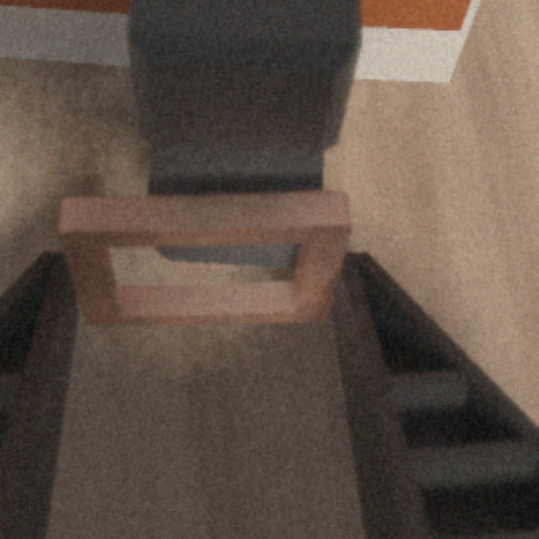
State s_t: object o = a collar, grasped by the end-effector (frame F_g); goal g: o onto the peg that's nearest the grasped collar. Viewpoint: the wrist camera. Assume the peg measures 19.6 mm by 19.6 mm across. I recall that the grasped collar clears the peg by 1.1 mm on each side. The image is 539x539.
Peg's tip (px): (232, 243)
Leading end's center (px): (204, 250)
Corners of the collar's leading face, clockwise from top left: (58, 195), (350, 188), (322, 290), (86, 296)
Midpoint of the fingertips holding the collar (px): (205, 287)
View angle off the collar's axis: 67°
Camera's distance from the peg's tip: 12.8 cm
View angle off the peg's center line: 70°
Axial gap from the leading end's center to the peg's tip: 2.4 mm
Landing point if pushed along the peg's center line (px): (206, 230)
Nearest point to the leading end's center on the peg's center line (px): (231, 262)
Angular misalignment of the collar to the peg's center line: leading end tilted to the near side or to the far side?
Far side
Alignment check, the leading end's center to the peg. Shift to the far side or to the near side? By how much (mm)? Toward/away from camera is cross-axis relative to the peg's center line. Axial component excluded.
Far side, 3.9 mm
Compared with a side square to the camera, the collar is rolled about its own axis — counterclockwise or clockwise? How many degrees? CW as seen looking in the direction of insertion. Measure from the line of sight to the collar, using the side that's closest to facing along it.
Clockwise, 1°
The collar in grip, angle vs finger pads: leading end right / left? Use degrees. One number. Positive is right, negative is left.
-2
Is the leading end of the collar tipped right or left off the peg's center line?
Left
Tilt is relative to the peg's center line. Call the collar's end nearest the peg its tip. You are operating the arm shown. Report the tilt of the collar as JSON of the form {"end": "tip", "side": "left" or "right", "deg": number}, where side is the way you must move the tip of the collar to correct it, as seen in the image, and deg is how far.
{"end": "tip", "side": "right", "deg": 5}
